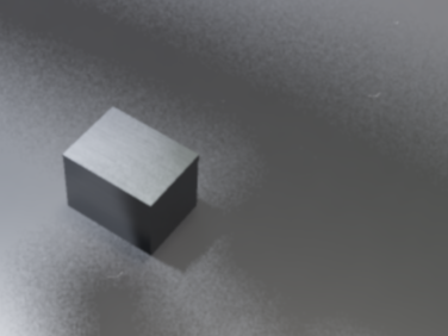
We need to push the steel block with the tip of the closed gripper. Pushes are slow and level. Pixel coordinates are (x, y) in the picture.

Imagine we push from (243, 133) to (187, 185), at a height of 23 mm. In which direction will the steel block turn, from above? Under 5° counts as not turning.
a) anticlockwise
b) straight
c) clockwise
c
